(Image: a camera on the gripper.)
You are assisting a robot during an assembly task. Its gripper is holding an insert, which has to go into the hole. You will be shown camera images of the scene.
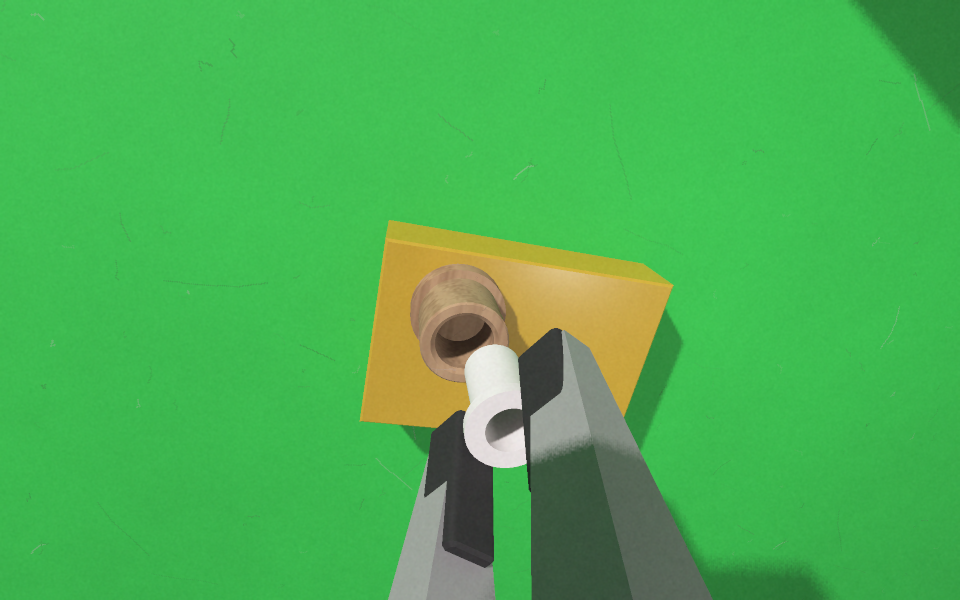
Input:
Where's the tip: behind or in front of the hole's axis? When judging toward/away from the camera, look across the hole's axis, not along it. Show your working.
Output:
Tip at [492, 369], hole at [465, 344]
Gap along the axis ≈ 17.0 mm
Pushed straight in, it lands at [480, 329]
Its miss has a component of 11.2 px toward the viewer
Scale that way ≈ 4.1 px/mm
Offset = 11.2 / 4.1 = 2.7 mm
Answer: in front
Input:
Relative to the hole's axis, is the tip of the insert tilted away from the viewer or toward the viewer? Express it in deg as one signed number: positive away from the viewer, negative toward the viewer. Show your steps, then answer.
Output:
Tip at [492, 369]
10 mm back along its center line: [502, 401]
If it were straight, that would be at [502, 401]
The difference has a component of 0.0 px toward the viewer
At about 5.06 px/mm, that's 0.0 / 5.06 = 0.0 mm
Its tail end leans asin(0.0 / 10) = 0° that way
Answer: 0
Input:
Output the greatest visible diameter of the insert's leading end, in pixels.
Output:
57
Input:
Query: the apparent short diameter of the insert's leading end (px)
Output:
48
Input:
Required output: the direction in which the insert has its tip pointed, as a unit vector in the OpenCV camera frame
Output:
[-0.13, -0.38, 0.92]
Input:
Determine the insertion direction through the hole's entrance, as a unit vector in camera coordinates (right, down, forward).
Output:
[-0.13, -0.38, 0.92]
